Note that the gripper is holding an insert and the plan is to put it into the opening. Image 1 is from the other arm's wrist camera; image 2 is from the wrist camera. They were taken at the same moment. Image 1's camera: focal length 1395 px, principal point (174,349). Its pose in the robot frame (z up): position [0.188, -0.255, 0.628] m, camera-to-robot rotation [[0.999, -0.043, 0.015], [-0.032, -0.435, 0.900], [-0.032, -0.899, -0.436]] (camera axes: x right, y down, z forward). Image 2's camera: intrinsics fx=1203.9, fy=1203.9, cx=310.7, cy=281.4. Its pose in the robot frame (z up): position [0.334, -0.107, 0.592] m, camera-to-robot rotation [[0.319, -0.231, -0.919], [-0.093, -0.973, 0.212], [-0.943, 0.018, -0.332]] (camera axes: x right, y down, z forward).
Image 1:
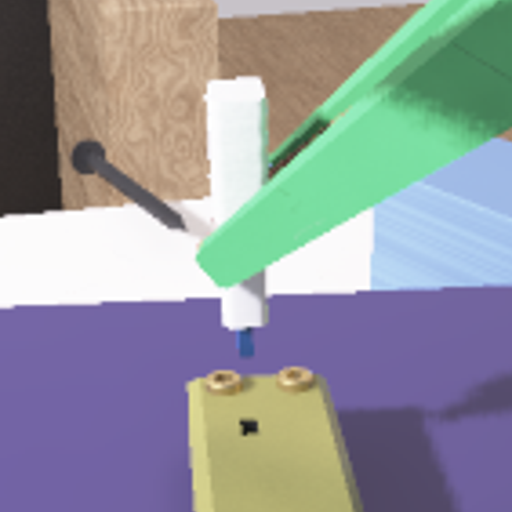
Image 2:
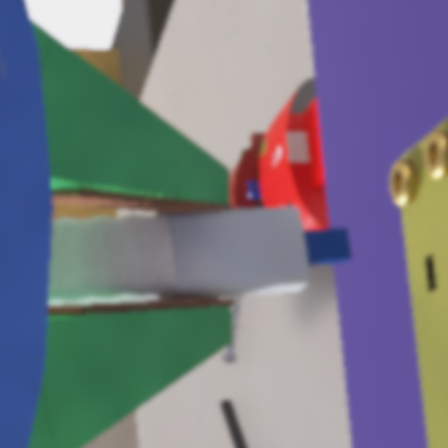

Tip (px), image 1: (245,350)
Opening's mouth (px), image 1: (249,427)
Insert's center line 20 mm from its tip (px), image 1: (241,225)
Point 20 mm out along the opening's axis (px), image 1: (248,302)
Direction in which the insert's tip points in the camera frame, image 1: [0.06, 0.87, 0.48]
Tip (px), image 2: (347,245)
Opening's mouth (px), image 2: (430,273)
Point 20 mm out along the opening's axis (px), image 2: (277,275)
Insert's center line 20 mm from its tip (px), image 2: (187,256)
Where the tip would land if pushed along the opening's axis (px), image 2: (426,244)
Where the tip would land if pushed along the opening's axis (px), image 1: (246,414)
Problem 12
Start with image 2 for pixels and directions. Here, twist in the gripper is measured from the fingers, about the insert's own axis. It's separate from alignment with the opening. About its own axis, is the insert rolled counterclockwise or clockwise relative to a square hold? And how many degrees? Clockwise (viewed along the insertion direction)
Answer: Unclear from this view: probably between 8 degrees counterclockwise and 40 degrees counterclockwise. A closer look or another angle would help.
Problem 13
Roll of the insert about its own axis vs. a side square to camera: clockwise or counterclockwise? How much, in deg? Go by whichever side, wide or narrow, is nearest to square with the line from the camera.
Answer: Can't tell exactly from this view: somewhere between 8 degrees counterclockwise and 47 degrees counterclockwise. I'd look again from closer, or from another side.
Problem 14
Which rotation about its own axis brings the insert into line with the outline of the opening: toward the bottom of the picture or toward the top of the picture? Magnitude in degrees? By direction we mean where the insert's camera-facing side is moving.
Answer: Can't tell exactly from this view: probably between 12 degrees up and 20 degrees down. I'd look again from closer, or from another side.
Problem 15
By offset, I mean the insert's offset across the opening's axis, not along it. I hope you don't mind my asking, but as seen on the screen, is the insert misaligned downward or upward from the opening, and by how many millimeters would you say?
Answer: Upward, 3.6 mm
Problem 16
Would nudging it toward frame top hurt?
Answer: Yes
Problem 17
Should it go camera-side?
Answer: Yes.
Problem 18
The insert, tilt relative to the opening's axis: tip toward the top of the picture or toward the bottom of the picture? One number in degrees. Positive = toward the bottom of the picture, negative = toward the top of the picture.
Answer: -3
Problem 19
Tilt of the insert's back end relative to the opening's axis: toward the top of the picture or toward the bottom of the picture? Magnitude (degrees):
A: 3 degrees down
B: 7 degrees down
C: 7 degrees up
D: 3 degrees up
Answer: A
